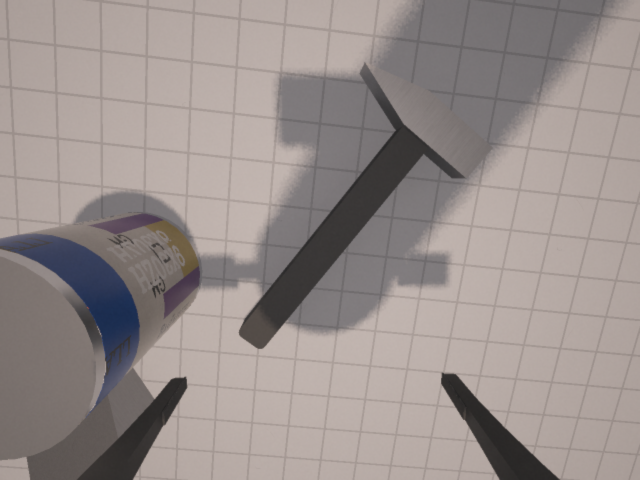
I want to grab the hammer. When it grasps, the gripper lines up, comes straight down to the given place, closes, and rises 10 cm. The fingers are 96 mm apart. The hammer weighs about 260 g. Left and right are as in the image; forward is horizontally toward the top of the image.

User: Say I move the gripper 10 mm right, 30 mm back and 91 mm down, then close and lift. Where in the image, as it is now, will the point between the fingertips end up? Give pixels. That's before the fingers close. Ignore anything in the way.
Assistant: (330, 340)

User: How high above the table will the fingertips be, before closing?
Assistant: 5 mm

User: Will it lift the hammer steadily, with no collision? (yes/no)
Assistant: no

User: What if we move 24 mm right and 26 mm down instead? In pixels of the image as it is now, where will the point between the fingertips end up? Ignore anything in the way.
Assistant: (367, 345)

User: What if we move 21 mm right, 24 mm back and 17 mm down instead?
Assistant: (361, 406)
